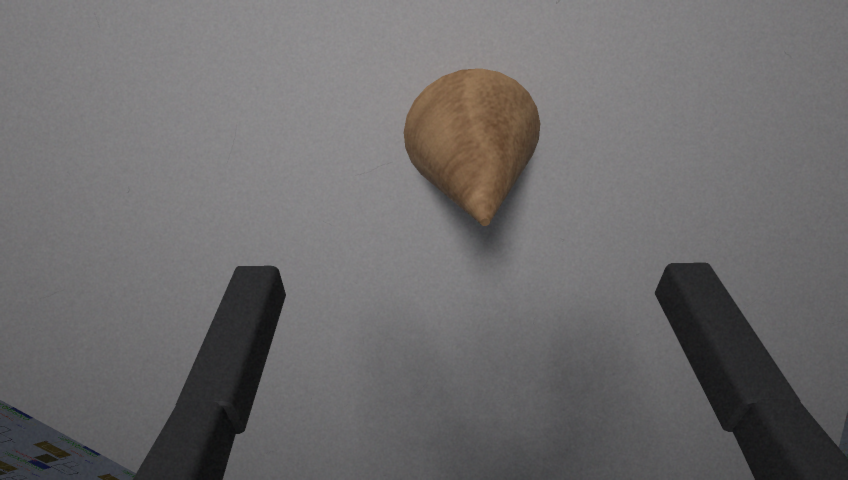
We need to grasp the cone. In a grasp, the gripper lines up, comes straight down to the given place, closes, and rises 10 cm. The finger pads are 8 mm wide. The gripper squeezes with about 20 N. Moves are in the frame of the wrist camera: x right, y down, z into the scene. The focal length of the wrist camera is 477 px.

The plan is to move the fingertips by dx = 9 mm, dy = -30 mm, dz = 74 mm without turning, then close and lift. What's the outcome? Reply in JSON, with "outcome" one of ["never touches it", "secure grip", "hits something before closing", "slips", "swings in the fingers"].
{"outcome": "secure grip"}

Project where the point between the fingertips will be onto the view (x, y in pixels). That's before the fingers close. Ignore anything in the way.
(475, 186)

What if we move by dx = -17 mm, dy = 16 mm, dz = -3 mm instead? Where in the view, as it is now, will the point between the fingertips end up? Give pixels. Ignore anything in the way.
(398, 348)

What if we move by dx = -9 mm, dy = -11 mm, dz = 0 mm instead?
(433, 232)
